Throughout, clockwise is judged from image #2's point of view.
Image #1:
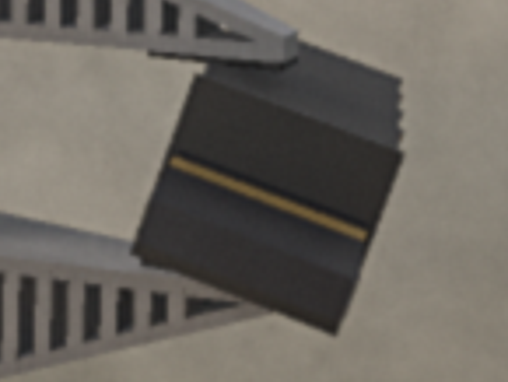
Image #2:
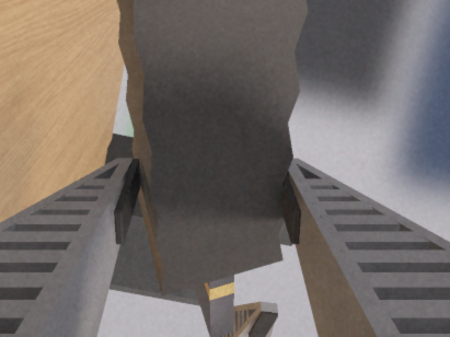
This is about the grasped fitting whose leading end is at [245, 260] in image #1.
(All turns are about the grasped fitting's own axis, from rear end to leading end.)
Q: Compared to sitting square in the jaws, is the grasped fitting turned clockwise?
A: No
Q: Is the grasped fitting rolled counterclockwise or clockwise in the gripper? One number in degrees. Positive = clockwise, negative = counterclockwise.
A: -17
